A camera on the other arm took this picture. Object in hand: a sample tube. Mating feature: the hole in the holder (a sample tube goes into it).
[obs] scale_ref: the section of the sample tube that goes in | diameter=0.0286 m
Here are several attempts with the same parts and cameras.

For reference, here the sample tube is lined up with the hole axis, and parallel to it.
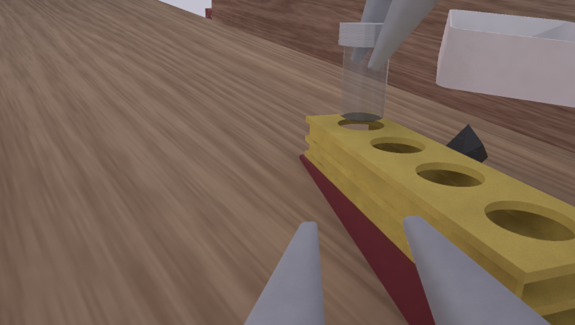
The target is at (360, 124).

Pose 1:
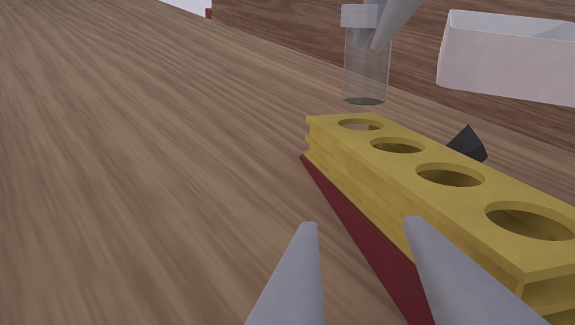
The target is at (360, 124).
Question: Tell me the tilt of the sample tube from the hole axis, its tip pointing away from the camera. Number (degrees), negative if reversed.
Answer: 0
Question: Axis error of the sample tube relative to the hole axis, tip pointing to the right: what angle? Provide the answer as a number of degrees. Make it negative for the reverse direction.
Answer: 0
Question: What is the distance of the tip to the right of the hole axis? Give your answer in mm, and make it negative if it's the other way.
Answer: 0.5
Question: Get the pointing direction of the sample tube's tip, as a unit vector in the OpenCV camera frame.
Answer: [-0.02, 0.94, 0.35]
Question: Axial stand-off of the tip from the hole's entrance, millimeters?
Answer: 15.7 mm

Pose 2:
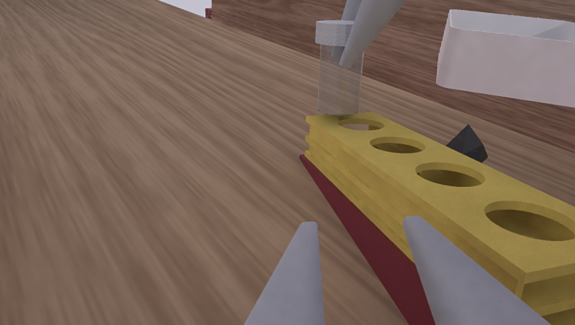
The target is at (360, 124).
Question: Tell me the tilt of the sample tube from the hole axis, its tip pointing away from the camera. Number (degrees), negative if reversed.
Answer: 3
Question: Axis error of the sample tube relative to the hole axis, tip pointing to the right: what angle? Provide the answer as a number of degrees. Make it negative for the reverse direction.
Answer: -1
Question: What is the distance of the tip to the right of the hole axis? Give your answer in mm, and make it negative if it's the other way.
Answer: -16.3
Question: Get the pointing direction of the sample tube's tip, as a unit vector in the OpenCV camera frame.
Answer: [-0.02, 0.92, 0.39]
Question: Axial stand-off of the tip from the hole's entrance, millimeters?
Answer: 5.2 mm

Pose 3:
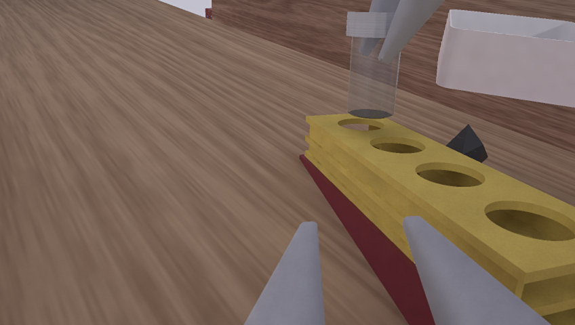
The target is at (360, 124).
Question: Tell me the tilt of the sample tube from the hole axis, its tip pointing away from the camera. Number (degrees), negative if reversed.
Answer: 0
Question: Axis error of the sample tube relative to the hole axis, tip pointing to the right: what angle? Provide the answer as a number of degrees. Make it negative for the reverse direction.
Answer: 0
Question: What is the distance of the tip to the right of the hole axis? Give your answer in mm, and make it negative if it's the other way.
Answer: 5.3
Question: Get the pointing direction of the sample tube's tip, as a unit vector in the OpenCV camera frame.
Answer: [-0.02, 0.94, 0.35]
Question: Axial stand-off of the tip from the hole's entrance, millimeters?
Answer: 11.4 mm

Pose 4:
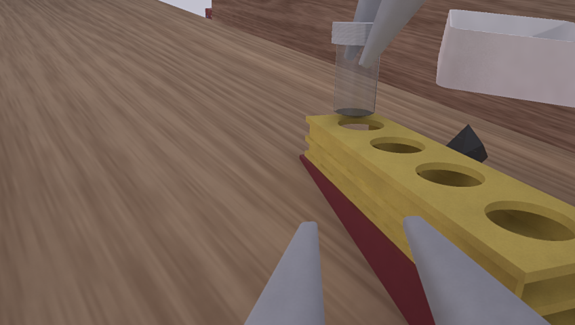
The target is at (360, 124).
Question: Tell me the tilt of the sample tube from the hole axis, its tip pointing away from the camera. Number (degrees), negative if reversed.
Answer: 0
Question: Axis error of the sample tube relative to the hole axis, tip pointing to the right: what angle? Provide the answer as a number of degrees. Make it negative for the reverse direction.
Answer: 0
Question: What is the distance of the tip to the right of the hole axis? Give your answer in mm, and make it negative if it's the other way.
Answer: -5.4
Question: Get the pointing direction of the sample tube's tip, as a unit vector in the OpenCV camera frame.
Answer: [-0.02, 0.94, 0.35]
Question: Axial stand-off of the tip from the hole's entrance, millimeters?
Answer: 5.0 mm

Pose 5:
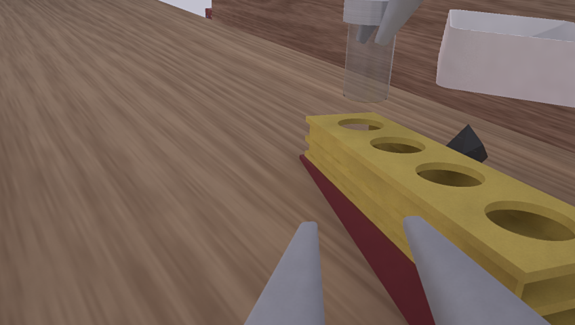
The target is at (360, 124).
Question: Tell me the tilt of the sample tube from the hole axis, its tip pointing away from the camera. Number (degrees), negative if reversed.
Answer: 5
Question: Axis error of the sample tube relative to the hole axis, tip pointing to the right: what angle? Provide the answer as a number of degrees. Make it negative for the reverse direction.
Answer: -1
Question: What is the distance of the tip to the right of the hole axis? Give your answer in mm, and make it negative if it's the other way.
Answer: 1.3
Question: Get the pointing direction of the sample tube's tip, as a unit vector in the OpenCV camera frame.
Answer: [-0.02, 0.90, 0.43]
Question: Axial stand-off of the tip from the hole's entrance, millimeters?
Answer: 19.1 mm

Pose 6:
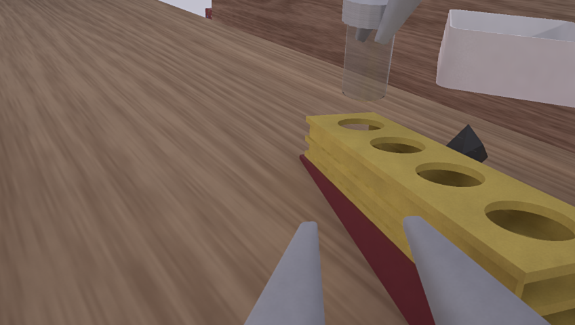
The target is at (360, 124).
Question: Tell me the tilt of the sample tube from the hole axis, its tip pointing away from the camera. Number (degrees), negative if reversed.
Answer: 13
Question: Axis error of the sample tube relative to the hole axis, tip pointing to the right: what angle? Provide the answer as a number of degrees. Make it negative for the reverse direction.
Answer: -2
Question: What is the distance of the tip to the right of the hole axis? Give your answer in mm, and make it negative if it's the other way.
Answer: 0.1
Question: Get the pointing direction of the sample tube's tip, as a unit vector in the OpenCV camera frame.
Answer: [0.00, 0.83, 0.56]
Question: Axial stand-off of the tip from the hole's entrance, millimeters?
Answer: 20.9 mm

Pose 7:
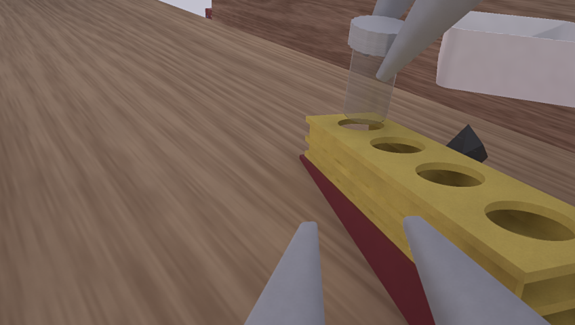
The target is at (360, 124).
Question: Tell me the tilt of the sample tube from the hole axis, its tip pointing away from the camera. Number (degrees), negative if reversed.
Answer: 14
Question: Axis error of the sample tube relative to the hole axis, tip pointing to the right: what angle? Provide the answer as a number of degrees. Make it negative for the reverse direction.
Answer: -5
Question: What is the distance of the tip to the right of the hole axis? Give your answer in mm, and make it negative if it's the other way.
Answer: 1.9
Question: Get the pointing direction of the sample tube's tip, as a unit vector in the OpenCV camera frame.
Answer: [-0.06, 0.82, 0.57]
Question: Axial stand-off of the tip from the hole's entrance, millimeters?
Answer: 7.1 mm
